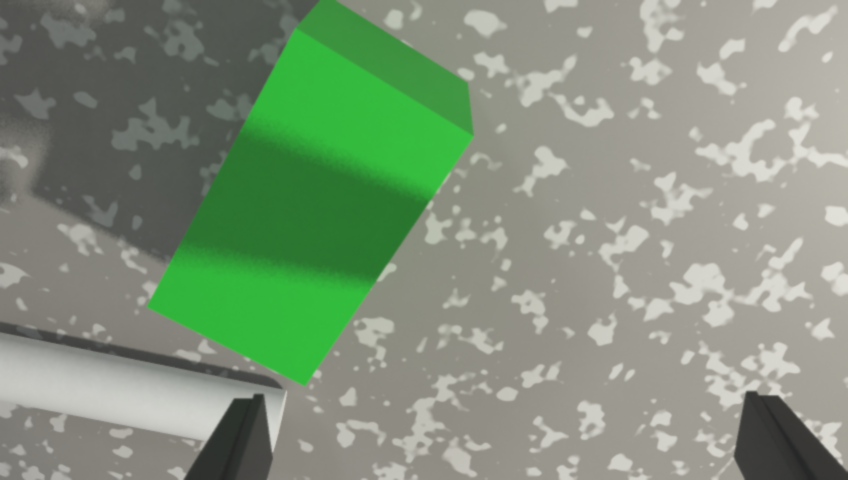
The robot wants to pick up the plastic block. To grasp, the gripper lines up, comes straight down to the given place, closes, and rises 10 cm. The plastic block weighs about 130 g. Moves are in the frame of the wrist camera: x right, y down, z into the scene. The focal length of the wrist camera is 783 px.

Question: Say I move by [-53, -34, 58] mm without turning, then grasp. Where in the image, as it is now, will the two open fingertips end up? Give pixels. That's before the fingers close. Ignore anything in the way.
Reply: [114, 249] and [449, 245]

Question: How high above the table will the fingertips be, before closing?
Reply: 18 mm

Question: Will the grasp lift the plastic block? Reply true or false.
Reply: true

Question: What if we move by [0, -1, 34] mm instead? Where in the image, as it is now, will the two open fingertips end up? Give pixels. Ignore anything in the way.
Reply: [297, 387] and [680, 385]

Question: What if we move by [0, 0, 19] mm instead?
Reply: [286, 404] and [702, 402]

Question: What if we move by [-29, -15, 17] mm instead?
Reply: [152, 336] and [571, 332]

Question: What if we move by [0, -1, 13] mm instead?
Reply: [281, 408] and [713, 405]
